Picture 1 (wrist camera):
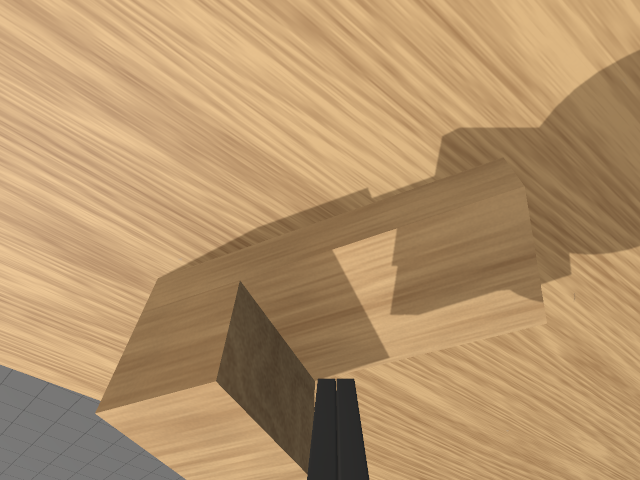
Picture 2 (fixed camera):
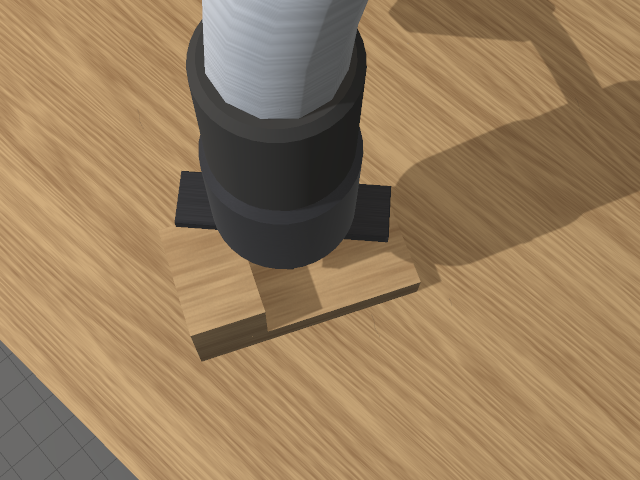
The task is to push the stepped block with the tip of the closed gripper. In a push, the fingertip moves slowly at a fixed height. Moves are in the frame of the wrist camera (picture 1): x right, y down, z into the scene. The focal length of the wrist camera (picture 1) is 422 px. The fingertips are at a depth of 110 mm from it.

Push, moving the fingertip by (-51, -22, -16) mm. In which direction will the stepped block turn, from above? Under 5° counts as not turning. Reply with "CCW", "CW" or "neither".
CCW
